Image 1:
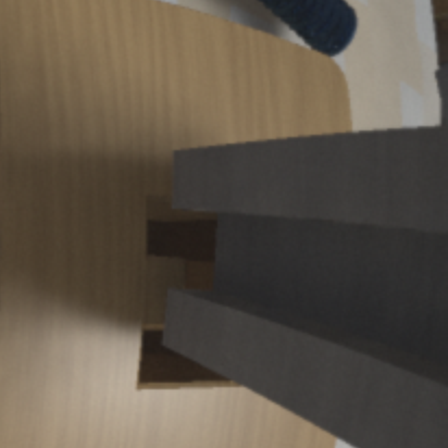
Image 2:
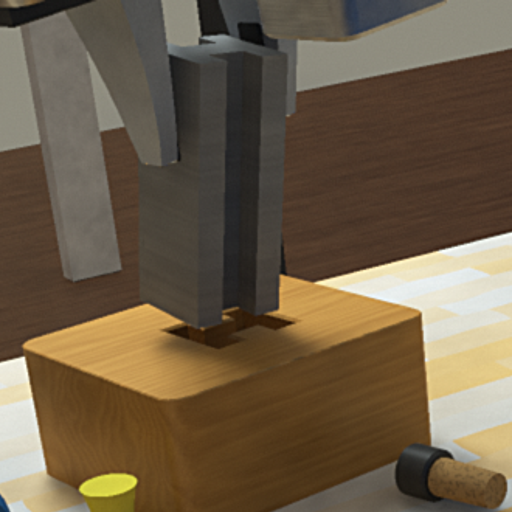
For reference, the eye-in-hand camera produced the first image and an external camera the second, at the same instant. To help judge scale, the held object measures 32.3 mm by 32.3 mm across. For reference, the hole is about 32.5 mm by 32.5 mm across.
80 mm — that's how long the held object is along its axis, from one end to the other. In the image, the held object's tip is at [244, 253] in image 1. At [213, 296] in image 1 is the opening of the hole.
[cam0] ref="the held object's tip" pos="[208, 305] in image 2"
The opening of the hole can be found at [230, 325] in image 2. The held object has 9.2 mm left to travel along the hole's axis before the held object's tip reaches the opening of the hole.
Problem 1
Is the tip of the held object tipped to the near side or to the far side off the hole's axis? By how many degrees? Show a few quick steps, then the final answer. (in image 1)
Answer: Tip at [244, 253]
30 mm back along its center line: [359, 276]
If it were straight, that would be at [376, 258]
The difference has a component of 14.4 px to the near side
At about 3.68 px/mm, that's 14.4 / 3.68 = 3.9 mm
Its tail end leans asin(3.9 / 30) = 7° that way, so its tip points to the far side
So: 7° to the far side

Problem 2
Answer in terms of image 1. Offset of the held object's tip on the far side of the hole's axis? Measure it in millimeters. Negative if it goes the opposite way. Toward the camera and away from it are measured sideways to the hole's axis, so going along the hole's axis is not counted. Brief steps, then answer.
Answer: Image 1: tip at [244, 253], hole at [213, 296]
Image 2: tip at [208, 305], hole at [230, 325]
Let g be the gap along the axis, d the offset away from image 1's camera, and s the offset downward in image 1
s ≈ -7.9 mm
In image 1 it looks 5.3 mm out along the axis: 0.66 g + 0.75 d + 0.03 s = 5.3
In image 2 it looks 7.4 mm out along the axis: 0.96 g + 0.24 d + 0.16 s = 7.4
Solving: g = 9.2 mm, d = -0.7 mm
So: -0.7

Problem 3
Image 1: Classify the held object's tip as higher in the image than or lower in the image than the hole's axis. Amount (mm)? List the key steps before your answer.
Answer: Tip at [244, 253], hole at [213, 296]
Gap along the axis ≈ 9.2 mm
Pushed straight in, it lands at [212, 253]
Its miss has a component of 42.7 px toward the top of the picture
Scale that way ≈ 5.43 px/mm
Offset = 42.7 / 5.43 = 7.9 mm
So: 7.9 mm higher
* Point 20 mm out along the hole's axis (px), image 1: [287, 305]
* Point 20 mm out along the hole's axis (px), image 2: [223, 266]
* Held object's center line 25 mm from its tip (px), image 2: [209, 229]
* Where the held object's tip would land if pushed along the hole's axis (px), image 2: [212, 332]

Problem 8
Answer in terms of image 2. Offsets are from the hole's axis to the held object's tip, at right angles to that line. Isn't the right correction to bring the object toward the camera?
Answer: No

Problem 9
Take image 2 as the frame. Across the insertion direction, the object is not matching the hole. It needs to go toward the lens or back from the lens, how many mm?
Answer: Back from the lens, 4.9 mm.

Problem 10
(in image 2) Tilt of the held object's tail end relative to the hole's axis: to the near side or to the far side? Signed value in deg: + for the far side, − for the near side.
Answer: -4

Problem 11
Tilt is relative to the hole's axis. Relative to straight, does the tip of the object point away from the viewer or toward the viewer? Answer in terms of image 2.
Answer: away
